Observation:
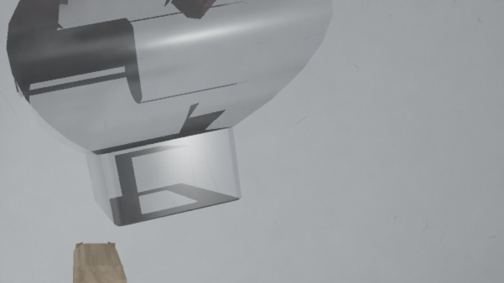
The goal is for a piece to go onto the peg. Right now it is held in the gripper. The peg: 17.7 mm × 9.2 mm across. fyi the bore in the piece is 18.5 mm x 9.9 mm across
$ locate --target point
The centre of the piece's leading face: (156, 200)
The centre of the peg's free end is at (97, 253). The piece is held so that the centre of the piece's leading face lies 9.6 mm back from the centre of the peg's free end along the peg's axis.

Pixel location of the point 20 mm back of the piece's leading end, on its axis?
(137, 94)

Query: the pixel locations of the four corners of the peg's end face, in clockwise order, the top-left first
(75, 241), (114, 240), (124, 268), (75, 269)

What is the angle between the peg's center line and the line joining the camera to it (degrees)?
72

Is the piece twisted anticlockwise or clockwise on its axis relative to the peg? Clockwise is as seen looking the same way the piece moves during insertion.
Anticlockwise

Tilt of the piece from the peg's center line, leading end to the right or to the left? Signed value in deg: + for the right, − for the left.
11

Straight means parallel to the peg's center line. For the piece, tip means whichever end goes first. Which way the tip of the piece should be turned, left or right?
It should be turned to the left.

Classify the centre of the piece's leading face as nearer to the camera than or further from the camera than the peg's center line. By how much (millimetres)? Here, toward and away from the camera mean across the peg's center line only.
3.9 mm further

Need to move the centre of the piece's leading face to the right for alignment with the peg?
No

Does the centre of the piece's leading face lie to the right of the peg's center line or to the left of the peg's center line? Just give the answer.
Right

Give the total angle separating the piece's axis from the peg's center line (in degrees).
11
